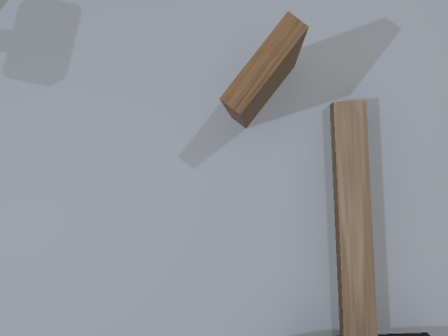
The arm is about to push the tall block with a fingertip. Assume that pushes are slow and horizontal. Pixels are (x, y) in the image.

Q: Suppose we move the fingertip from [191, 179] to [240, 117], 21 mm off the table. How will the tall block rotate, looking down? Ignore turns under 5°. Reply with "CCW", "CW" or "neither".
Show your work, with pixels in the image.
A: In the image, it goes mostly up.
The center of mass is at [263, 79]. Projected to the push's height, it's at [263, 88].
The push's line passes through the center of mass.
Pushing up, through the center of mass, slides it with almost no turn.
Answer: neither
